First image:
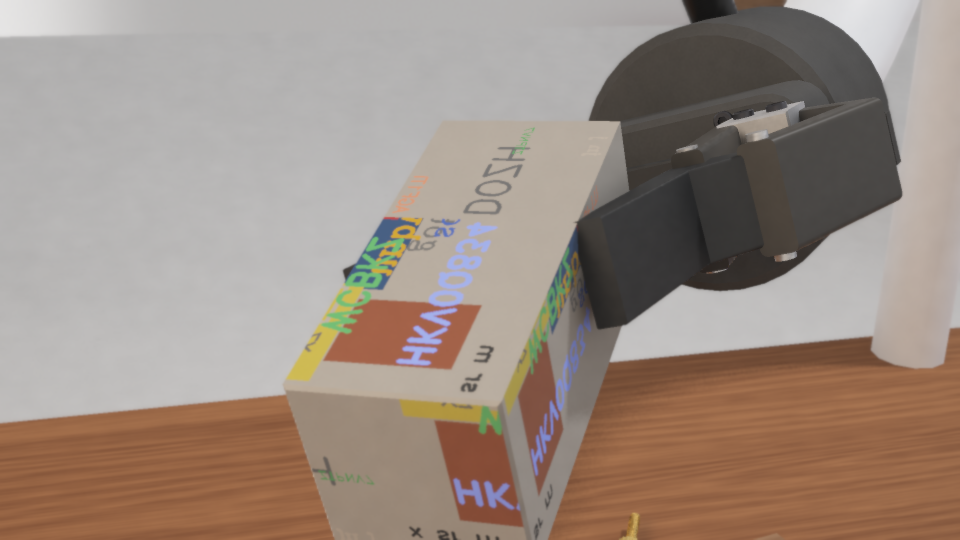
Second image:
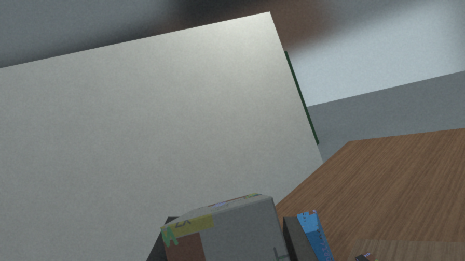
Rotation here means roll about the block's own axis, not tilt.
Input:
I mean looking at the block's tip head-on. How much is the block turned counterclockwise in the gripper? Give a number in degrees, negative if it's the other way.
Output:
-15

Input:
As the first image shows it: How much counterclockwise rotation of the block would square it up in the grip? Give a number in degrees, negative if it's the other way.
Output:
15

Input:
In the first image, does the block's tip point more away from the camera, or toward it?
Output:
toward
